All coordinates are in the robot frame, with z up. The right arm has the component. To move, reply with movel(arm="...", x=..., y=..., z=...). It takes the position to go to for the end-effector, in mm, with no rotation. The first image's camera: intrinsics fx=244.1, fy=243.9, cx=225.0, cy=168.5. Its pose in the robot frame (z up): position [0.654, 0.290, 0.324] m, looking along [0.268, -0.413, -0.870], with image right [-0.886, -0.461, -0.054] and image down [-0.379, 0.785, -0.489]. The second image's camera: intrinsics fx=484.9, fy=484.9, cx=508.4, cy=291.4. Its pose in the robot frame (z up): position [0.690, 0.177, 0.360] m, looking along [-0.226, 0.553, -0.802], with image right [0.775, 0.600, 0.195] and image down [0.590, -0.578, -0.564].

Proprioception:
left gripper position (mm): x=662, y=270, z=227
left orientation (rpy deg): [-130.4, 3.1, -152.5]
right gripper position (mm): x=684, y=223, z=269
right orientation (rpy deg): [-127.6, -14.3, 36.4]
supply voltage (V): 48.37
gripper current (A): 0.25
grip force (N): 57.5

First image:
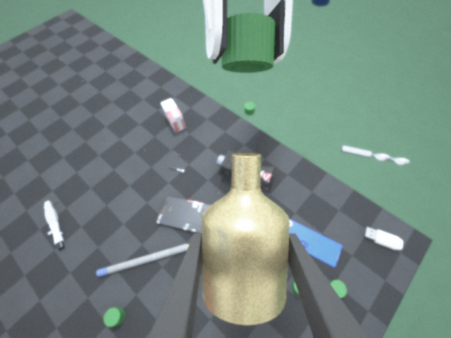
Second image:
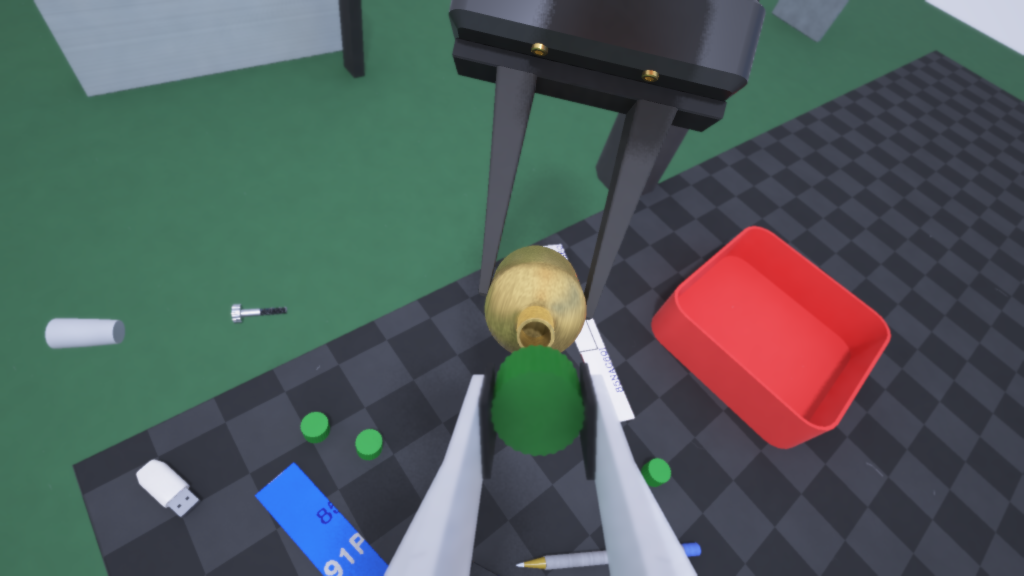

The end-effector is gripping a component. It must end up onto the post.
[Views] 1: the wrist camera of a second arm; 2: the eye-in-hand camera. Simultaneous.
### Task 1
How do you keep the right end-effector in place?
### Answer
movel(arm="right", x=684, y=223, z=269)

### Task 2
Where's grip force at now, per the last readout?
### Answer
57.5 N

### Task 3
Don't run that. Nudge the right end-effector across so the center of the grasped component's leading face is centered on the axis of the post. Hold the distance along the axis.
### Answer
movel(arm="right", x=684, y=223, z=269)
